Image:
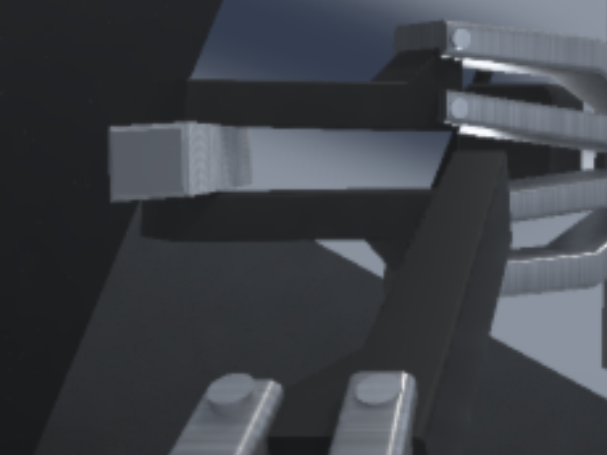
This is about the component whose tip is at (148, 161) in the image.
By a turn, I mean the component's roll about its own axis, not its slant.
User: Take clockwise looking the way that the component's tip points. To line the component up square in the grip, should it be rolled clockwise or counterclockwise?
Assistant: counterclockwise
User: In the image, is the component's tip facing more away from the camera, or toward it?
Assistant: toward
